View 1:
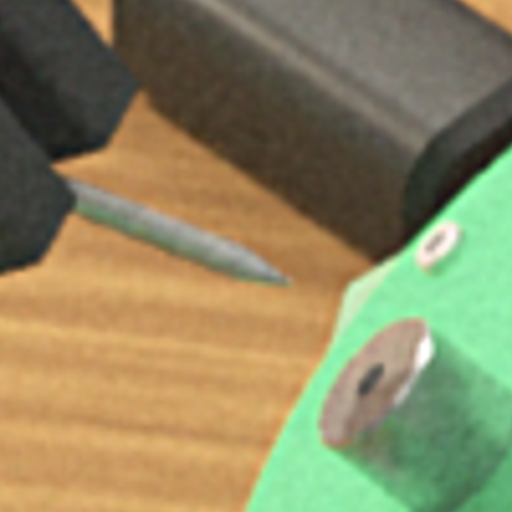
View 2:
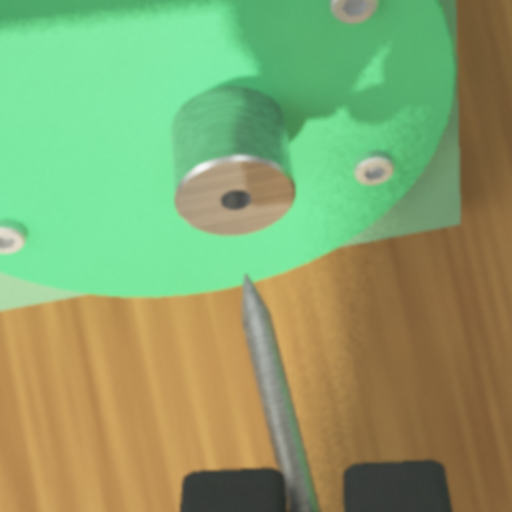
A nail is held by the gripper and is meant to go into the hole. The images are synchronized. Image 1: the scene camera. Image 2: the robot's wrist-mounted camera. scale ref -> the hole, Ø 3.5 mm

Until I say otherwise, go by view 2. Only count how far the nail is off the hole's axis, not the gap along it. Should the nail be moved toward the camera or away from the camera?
away from the camera

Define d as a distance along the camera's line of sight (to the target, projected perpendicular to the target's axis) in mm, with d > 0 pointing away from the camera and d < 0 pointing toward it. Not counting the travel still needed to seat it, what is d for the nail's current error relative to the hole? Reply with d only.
-3.4

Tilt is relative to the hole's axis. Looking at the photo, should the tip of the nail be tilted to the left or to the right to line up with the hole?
To the right.

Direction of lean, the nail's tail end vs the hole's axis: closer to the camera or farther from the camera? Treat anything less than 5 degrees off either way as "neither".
Farther

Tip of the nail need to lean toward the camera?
No
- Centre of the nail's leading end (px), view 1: [288, 283]
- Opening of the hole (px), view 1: [370, 379]
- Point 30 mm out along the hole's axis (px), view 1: [110, 173]
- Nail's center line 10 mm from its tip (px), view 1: [180, 239]
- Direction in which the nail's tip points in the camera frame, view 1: [0.88, 0.35, 0.32]
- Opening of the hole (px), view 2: [236, 200]
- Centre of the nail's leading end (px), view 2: [245, 274]
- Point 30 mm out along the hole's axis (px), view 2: [262, 456]
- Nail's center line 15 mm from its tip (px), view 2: [282, 424]
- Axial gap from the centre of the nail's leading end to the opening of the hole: 12.6 mm
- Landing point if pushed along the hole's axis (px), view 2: [235, 180]
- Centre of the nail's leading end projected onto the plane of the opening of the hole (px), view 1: [395, 368]

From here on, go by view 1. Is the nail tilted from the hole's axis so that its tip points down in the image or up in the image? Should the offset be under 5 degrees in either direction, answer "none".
Up
